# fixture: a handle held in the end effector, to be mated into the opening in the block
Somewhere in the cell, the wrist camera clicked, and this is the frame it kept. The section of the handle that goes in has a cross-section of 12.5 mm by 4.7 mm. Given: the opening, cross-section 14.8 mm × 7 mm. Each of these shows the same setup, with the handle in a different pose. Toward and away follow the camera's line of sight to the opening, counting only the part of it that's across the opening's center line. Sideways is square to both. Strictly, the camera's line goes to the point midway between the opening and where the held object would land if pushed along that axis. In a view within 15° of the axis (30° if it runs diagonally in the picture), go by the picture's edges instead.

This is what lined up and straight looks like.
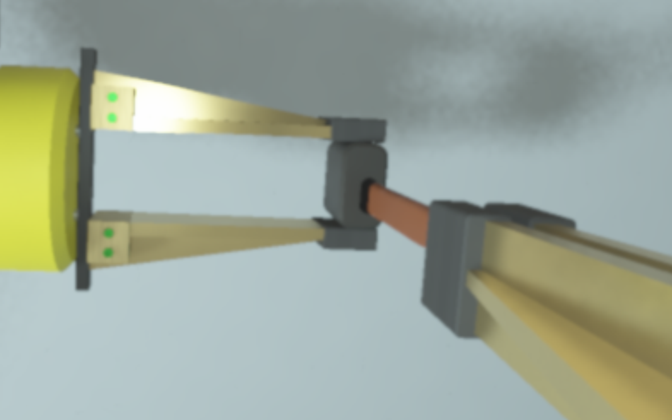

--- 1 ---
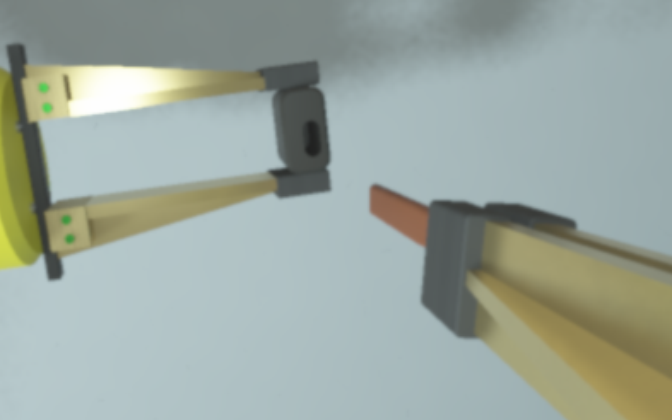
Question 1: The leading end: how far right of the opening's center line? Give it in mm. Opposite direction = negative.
22.5
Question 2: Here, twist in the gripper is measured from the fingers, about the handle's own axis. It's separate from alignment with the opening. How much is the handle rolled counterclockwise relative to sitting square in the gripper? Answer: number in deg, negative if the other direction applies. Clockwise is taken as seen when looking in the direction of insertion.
4
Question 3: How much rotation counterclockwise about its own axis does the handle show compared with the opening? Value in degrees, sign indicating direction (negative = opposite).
-7
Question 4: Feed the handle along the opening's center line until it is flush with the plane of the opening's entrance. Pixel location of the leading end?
(365, 193)
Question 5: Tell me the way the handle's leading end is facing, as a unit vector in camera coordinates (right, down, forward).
[0.02, -0.12, 0.99]
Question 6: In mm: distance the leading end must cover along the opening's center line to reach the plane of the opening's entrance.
Unclear from nearly end-on: about 5 to 32 mm. A look from the side would settle it.

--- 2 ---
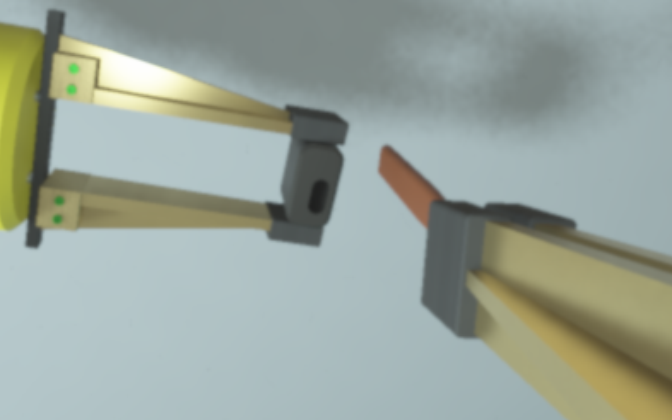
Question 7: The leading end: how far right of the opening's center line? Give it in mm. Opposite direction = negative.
22.9
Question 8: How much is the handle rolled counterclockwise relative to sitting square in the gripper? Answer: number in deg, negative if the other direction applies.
0
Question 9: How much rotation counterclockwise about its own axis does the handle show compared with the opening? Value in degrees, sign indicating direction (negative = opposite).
7
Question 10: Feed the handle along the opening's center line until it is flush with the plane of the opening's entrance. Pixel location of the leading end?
(379, 154)
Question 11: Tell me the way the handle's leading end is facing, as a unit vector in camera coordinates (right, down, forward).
[0.05, -0.28, 0.96]
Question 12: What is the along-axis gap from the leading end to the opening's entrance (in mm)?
6.8 mm

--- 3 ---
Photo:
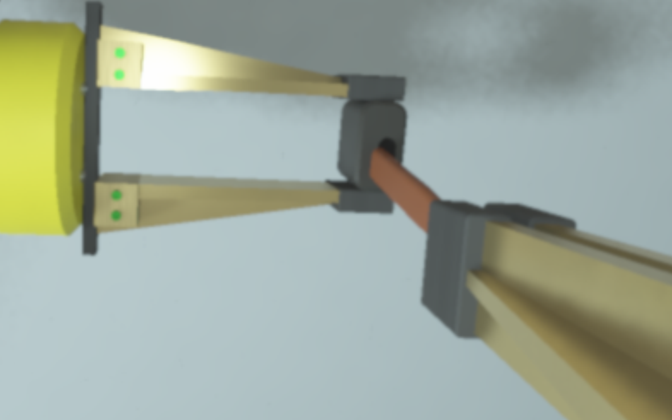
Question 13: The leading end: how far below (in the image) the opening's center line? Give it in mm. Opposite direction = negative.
3.5
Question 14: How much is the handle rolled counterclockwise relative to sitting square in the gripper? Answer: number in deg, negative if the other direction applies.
0
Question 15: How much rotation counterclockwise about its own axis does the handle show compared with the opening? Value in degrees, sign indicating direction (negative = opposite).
0
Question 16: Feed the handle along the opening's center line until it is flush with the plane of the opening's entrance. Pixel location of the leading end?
(374, 161)
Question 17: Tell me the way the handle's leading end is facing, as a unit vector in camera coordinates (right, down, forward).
[0.02, -0.27, 0.96]
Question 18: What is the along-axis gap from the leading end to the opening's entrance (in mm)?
0.6 mm

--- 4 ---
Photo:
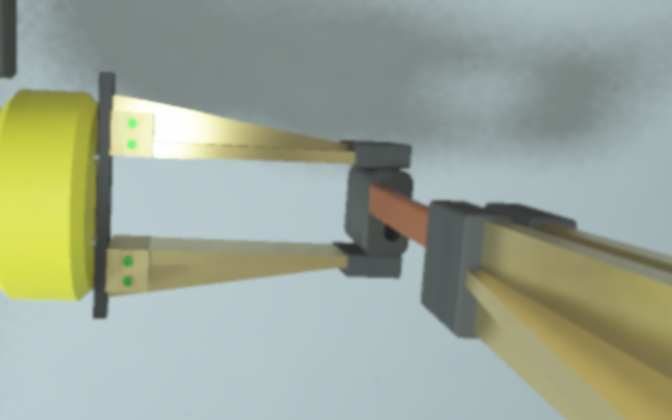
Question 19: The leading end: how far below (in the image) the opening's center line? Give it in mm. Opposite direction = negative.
-4.4
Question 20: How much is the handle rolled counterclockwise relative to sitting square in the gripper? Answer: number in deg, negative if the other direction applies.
6
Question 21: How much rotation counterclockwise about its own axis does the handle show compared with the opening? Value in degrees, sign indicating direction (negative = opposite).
6
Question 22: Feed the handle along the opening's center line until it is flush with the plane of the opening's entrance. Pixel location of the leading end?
(372, 198)
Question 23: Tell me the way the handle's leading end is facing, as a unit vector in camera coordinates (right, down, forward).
[0.02, -0.12, 0.99]
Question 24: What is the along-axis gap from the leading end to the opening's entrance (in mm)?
0.1 mm

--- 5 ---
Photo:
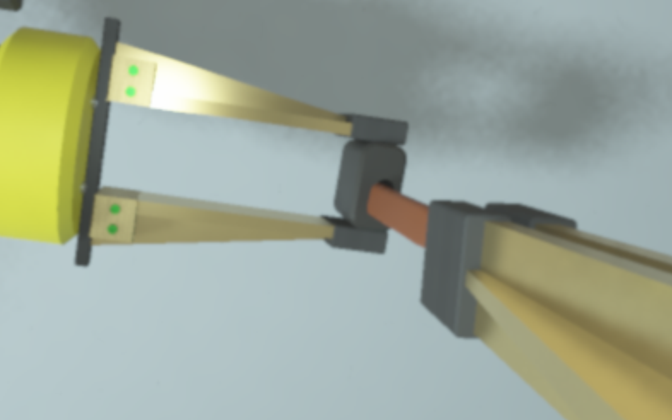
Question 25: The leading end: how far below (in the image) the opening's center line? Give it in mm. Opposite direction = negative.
2.1
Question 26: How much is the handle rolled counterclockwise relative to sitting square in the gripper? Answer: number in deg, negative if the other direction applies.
-8
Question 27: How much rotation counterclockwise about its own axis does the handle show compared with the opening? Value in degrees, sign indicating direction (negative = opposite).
-2
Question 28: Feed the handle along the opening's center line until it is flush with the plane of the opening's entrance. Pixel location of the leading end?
(371, 197)
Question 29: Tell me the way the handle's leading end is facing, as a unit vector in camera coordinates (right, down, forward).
[0.02, -0.12, 0.99]
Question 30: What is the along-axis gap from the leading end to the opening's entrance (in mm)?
1.7 mm

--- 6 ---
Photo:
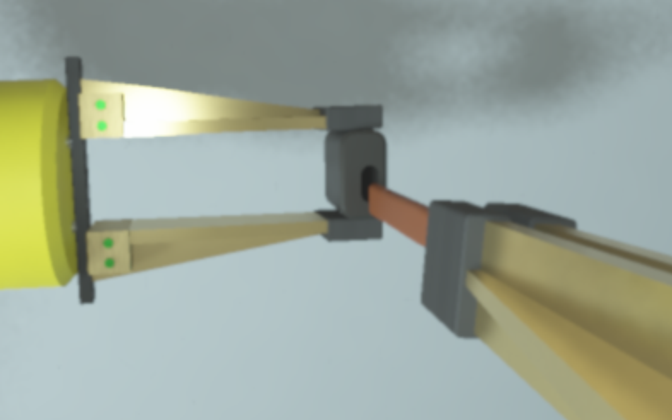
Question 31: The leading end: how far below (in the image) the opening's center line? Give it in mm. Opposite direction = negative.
4.5
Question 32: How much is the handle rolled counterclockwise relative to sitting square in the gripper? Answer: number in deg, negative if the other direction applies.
5
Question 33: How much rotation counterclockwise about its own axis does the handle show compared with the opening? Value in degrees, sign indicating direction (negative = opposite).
1
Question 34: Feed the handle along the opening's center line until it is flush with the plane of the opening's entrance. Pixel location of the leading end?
(371, 197)
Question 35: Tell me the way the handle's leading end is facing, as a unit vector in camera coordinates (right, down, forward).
[0.02, -0.12, 0.99]
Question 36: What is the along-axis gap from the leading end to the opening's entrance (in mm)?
1.6 mm

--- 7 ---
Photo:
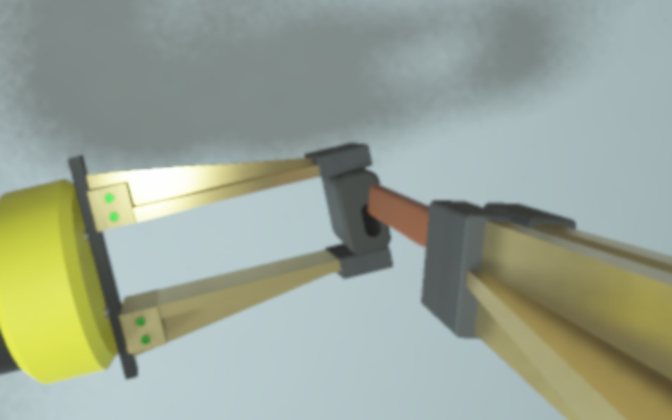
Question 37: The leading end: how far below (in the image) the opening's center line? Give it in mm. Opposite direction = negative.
-7.9
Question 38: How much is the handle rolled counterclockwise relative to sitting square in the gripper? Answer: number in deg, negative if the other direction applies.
0
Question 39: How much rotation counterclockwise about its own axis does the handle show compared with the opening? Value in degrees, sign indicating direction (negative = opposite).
-16
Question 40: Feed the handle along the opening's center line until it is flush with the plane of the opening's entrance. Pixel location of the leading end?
(363, 193)
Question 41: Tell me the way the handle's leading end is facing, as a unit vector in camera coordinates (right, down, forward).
[0.02, -0.12, 0.99]
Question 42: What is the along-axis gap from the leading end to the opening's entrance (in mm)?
14.8 mm
